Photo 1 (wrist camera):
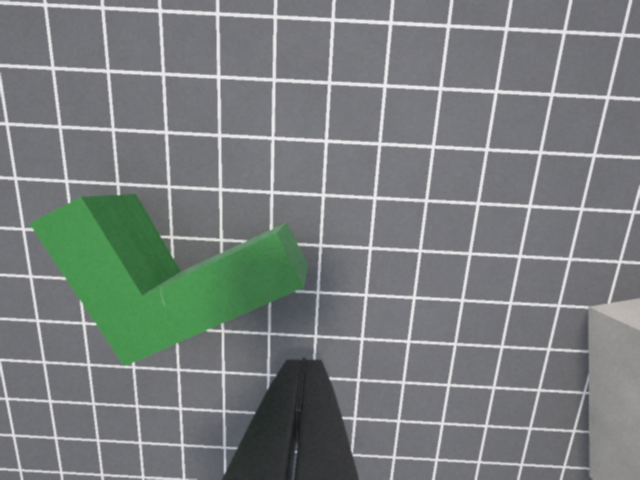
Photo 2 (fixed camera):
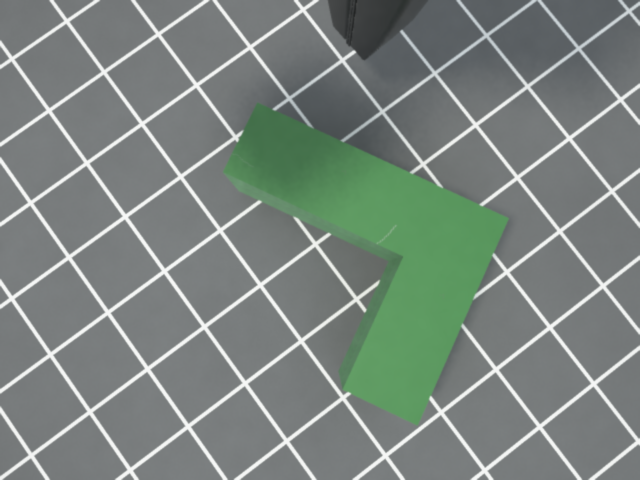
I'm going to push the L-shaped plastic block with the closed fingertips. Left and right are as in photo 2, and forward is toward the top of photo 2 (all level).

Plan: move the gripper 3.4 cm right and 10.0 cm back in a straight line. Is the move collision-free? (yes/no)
no
